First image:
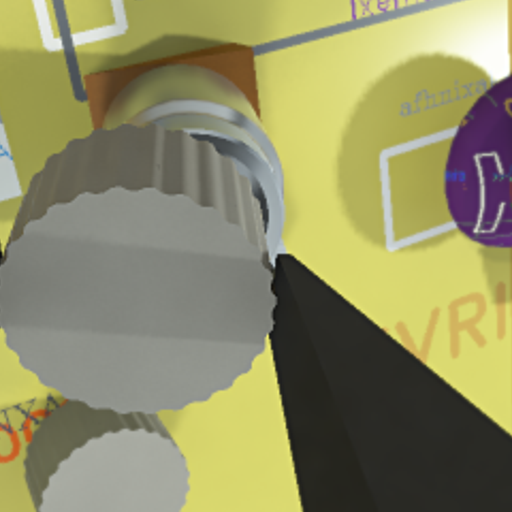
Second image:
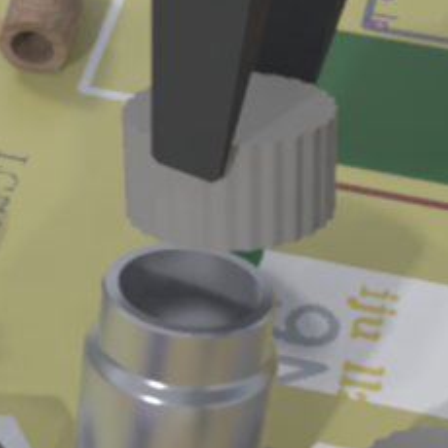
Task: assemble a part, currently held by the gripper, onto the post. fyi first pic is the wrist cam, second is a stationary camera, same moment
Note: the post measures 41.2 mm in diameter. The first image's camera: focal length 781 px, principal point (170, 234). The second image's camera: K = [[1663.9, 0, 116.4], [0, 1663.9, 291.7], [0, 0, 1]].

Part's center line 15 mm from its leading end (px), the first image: (137, 279)
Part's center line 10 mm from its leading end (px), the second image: (229, 167)
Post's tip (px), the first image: (192, 220)
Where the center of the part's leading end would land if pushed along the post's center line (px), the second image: (221, 269)
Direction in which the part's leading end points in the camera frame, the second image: [0.04, 0.90, 0.44]
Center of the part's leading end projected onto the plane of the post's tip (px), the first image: (141, 206)
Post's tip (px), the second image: (189, 286)
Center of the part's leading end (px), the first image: (141, 236)
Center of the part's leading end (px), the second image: (230, 207)
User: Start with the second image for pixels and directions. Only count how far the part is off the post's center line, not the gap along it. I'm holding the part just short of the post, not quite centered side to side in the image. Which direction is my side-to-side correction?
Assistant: Leftward.
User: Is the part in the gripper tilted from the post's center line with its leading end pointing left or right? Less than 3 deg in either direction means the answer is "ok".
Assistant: Right
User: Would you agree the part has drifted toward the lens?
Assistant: No
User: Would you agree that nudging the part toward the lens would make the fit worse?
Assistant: No
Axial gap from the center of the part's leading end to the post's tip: 16.9 mm
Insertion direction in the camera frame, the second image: [-0.09, 0.84, 0.53]
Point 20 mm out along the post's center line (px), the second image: (199, 212)
